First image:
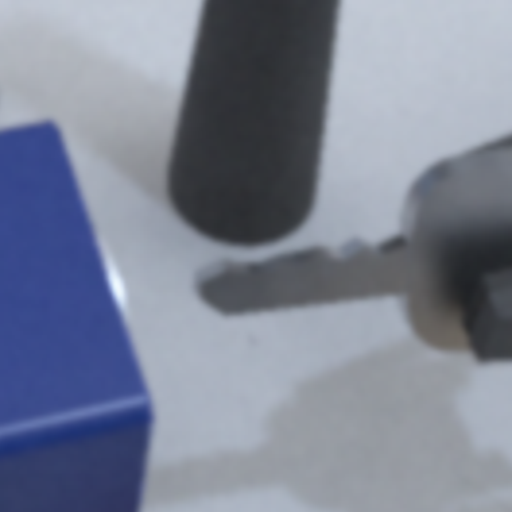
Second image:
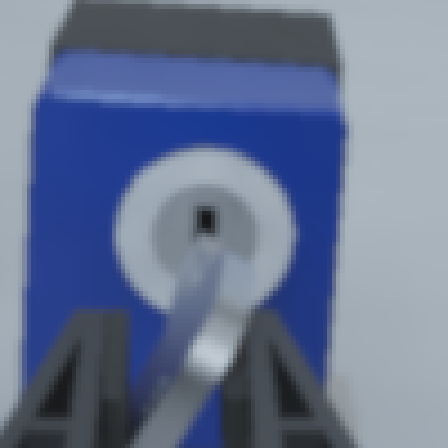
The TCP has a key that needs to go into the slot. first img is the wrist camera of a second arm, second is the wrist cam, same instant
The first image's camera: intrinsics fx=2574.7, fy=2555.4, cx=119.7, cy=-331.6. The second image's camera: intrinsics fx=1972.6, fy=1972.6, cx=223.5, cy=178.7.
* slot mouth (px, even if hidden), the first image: (105, 315)
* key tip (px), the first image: (196, 285)
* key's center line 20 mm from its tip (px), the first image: (368, 264)
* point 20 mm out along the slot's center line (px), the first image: (279, 277)
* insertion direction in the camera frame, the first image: [-0.96, 0.14, -0.25]
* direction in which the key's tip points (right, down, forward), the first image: [-0.96, 0.05, -0.27]
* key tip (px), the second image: (205, 245)
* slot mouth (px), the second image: (204, 235)
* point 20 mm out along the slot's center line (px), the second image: (201, 285)
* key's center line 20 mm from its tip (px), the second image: (191, 311)
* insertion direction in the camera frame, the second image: [0.01, -0.25, 0.97]
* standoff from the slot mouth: 10.3 mm
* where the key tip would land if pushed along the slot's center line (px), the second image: (206, 221)
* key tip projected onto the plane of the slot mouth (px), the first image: (106, 304)
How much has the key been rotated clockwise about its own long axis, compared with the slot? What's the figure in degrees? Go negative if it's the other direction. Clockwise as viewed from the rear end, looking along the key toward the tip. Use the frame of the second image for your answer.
27
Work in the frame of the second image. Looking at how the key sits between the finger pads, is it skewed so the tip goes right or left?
right
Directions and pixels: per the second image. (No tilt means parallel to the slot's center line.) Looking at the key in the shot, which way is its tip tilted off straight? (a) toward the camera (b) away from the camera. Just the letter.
a
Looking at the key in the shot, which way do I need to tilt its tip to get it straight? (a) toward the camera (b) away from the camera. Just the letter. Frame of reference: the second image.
b
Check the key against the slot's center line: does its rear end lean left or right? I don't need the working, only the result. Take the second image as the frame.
left
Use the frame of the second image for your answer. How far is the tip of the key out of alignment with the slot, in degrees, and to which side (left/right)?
3 degrees, right
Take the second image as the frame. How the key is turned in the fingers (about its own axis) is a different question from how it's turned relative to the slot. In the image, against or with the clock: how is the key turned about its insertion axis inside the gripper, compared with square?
with the clock
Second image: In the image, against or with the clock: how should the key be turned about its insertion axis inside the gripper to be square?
against the clock
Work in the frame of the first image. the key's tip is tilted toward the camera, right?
yes
